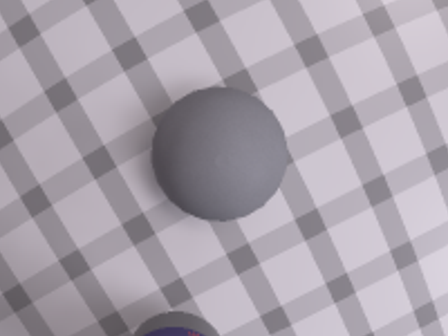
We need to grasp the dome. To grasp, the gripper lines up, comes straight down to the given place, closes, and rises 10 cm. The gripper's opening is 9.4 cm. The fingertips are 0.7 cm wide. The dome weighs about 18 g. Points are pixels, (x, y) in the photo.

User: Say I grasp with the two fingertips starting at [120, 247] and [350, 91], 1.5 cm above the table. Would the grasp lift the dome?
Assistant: No.
